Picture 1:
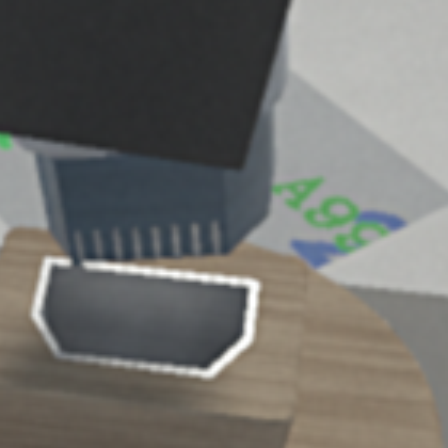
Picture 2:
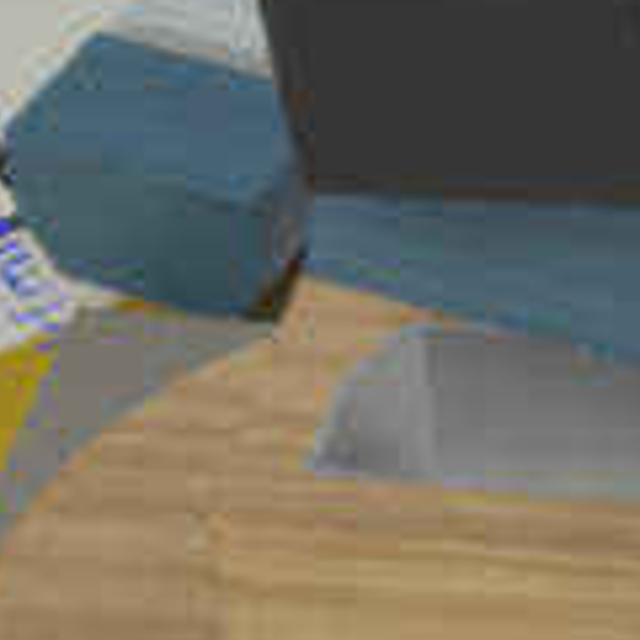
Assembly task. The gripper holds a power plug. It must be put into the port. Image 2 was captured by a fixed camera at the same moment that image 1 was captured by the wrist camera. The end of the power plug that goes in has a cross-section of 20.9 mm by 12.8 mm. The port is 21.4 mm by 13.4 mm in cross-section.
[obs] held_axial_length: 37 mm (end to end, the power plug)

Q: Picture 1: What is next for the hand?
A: Swing the power plug's back end 13 deg right, pivoting on its lower end. Then push it straight in.
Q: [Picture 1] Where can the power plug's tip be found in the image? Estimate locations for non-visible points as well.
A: x=158, y=217
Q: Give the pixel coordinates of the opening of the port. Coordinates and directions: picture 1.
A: x=142, y=317
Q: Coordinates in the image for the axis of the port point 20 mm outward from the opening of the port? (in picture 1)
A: x=168, y=149
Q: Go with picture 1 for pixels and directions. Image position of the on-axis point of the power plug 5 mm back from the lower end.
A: x=152, y=172
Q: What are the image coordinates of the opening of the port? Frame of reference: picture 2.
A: x=514, y=409
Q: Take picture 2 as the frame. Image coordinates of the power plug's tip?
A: x=499, y=254
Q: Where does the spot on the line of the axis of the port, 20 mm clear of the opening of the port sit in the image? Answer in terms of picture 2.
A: x=491, y=156
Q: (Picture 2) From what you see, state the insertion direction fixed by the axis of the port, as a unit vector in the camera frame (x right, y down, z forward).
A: [0.02, 0.83, 0.56]
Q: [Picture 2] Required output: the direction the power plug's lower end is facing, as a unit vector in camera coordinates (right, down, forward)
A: [-0.20, 0.79, 0.57]
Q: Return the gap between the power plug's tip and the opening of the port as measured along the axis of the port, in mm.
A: 12.5 mm
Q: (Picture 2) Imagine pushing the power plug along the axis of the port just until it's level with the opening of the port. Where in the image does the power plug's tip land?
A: x=514, y=410
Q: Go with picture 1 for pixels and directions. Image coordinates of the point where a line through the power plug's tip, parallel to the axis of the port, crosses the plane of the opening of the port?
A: x=142, y=316
